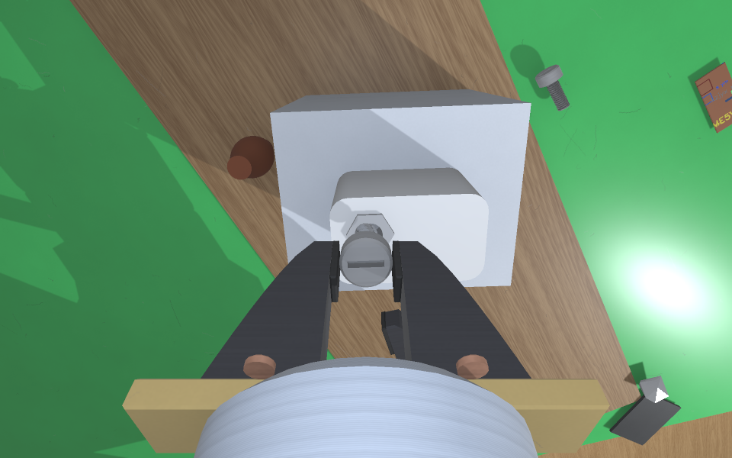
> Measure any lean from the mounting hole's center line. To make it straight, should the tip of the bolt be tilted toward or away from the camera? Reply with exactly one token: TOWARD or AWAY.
TOWARD
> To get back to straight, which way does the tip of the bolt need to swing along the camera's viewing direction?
Toward the camera
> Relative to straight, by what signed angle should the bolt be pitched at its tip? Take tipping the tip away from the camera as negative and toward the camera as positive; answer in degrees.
+4°
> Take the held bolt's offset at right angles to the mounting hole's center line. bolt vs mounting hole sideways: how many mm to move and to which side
2 mm, right
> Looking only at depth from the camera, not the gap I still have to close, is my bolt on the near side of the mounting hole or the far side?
It's on the near side.
